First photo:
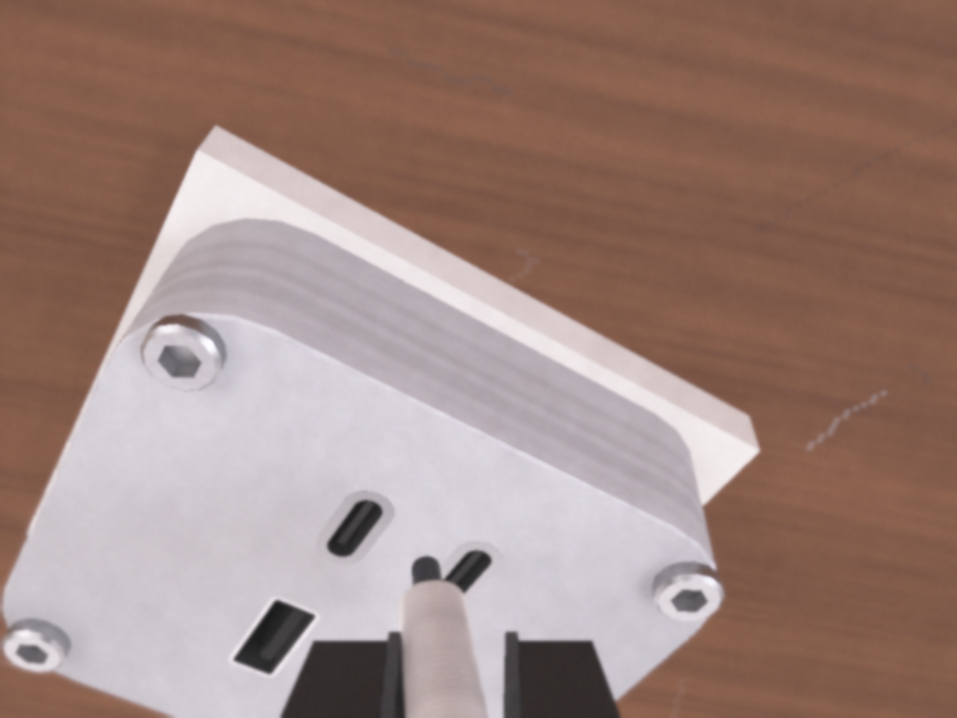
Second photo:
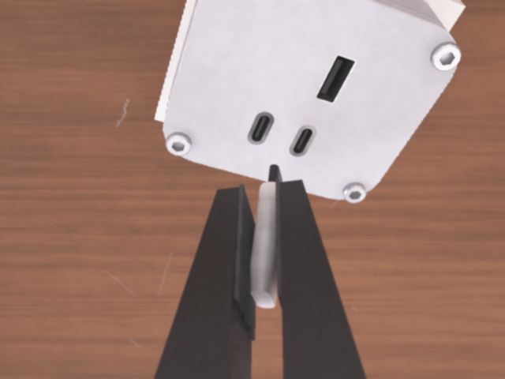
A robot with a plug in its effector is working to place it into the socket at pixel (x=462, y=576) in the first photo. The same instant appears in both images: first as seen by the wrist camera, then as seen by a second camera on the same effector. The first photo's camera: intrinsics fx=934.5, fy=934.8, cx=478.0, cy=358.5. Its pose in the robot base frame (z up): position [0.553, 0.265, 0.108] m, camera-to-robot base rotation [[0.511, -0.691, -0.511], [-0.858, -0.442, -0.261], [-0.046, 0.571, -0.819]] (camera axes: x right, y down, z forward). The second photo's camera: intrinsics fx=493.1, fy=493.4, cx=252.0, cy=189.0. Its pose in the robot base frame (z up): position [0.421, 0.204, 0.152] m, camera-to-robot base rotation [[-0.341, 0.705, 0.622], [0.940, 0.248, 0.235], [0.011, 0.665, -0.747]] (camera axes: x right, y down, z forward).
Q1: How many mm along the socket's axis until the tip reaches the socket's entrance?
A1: 9.4 mm

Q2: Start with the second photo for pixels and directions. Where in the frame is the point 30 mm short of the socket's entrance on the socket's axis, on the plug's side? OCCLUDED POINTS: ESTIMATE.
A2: (263,207)

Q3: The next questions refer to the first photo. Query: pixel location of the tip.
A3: (426,595)

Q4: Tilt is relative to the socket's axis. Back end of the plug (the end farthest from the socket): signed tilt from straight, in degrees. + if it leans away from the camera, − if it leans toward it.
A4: -15°

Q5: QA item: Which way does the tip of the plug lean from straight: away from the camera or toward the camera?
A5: The tip leans 15° away from the camera.

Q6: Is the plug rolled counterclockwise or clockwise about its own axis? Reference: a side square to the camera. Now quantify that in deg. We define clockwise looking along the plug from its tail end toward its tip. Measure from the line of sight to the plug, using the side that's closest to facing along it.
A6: clockwise, 4°

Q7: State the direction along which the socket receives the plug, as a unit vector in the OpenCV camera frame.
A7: [0.05, -0.57, 0.82]

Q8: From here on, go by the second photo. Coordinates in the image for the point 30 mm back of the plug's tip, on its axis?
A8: (264,281)

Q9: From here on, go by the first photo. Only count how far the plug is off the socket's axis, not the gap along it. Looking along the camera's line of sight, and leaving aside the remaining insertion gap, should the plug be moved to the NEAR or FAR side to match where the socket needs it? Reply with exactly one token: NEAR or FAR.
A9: FAR

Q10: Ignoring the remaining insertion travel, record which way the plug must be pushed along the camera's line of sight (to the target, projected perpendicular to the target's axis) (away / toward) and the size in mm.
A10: Away, 7.7 mm

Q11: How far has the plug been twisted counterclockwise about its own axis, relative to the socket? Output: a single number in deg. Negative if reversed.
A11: 31

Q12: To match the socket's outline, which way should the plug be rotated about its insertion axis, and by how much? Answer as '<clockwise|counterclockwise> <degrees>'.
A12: clockwise 31

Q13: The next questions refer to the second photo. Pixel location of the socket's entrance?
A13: (260,128)

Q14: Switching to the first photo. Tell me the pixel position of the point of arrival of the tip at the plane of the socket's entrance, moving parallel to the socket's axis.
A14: (435,518)

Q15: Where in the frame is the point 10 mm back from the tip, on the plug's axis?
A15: (436,671)

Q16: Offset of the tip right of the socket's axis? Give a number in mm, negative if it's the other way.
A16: -3.2

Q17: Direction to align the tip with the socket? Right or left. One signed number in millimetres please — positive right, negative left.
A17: 3.2

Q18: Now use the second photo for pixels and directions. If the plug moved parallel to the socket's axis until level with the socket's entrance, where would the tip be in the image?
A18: (274,150)

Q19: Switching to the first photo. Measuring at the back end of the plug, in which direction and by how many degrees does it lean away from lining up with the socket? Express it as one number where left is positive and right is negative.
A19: -9°

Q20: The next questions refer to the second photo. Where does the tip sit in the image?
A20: (276,172)

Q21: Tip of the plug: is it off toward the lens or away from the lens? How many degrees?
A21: Toward the lens, 15°
